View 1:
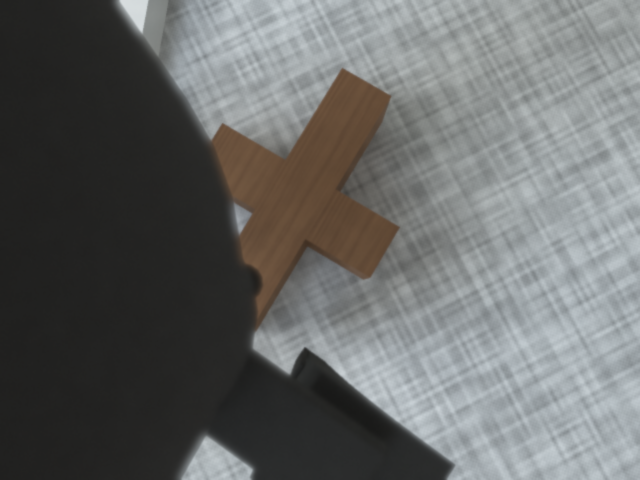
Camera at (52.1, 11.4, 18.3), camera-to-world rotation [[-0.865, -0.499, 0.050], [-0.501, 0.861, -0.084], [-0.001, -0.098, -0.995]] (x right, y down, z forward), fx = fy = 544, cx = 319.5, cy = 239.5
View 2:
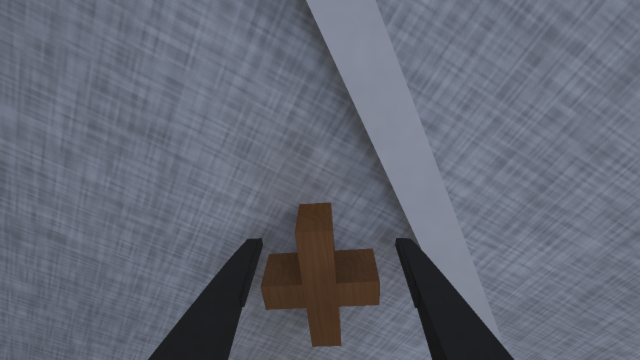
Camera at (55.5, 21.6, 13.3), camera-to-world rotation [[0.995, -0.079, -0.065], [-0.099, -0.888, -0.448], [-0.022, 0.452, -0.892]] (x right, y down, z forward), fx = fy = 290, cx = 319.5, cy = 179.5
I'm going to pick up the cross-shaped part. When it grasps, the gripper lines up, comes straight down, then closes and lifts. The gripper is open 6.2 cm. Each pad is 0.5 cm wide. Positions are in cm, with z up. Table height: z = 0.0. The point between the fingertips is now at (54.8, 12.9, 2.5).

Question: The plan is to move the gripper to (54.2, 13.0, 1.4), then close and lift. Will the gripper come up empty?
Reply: No

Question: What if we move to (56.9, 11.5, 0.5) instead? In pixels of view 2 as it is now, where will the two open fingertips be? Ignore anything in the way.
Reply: (312, 235) and (427, 235)

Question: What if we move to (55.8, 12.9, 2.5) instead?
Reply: (282, 240) and (416, 240)

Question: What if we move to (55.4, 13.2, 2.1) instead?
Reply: (275, 230) and (407, 230)
